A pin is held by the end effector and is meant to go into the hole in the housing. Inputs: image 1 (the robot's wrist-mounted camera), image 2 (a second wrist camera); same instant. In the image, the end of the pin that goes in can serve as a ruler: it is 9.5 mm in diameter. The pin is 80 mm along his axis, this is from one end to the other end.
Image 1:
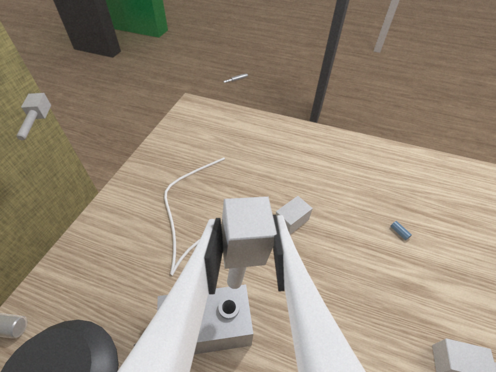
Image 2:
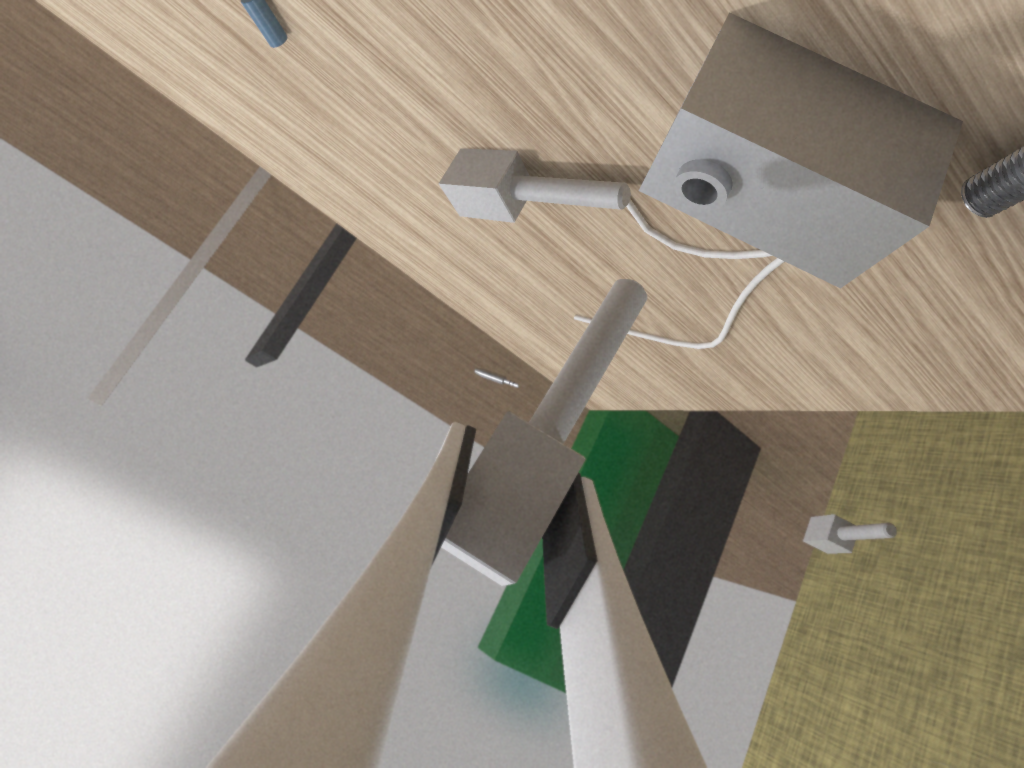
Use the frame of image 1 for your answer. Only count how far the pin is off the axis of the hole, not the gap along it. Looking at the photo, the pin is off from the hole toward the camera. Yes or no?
No
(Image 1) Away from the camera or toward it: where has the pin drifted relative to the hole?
Away from it
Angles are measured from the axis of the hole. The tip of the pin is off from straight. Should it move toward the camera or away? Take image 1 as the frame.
toward
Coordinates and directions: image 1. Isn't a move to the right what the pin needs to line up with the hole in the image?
No
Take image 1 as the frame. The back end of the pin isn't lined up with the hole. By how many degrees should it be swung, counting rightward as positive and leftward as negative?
-5°
